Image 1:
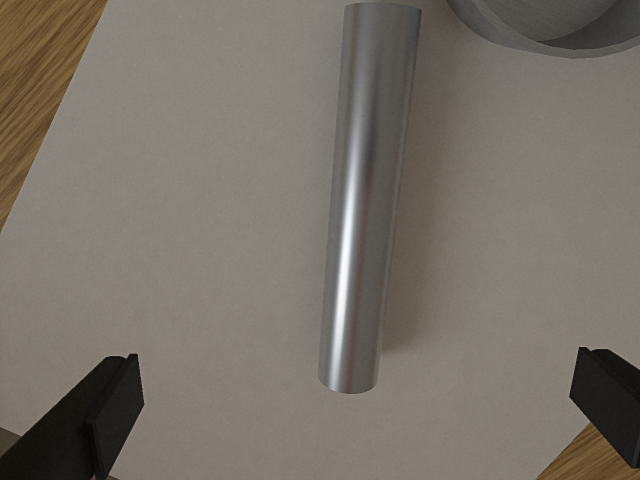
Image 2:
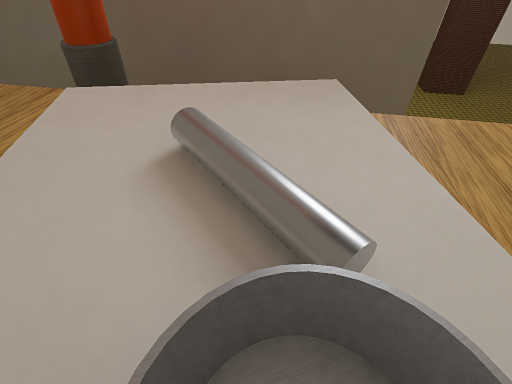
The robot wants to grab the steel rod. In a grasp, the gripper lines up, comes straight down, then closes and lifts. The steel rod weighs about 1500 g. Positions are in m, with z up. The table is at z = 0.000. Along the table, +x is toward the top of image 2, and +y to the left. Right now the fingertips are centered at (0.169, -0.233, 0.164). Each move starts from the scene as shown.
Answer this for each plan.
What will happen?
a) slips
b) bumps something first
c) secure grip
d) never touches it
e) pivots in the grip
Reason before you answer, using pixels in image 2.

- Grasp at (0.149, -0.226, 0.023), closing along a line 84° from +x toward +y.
Open fingertips: (195, 174) and (328, 185)
Their height above the table: 0.023 m
Way in: clear.
The fingers overlap it by 0.012 m from their tips.
They meet a corner or a slope.
That's too steep for friction to hold.
Answer: a

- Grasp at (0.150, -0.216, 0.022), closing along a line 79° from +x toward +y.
Open fingertips: (183, 171) and (312, 188)
Their height above the table: 0.022 m
Way in: clear.
The fingers overlap it by 0.014 m from their tips.
They meet a corner or a slope.
That's too steep for friction to hold.
Answer: a
